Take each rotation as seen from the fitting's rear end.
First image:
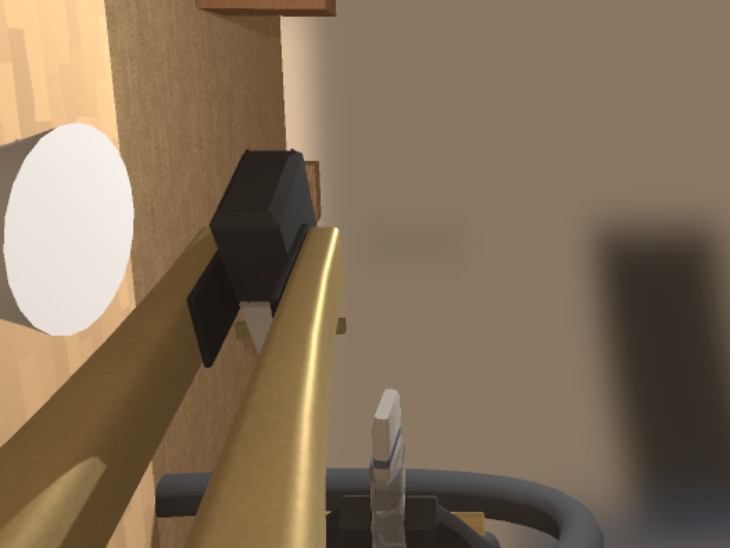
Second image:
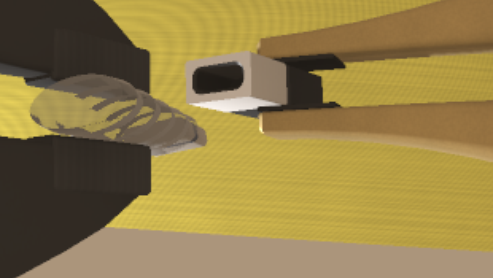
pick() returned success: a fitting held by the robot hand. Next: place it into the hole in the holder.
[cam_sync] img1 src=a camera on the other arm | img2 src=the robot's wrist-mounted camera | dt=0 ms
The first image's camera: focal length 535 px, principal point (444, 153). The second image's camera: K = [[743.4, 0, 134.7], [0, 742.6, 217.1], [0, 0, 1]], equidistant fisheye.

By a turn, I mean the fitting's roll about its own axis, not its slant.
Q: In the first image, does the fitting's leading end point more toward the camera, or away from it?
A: toward

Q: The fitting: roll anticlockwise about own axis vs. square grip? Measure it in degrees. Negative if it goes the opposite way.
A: 10
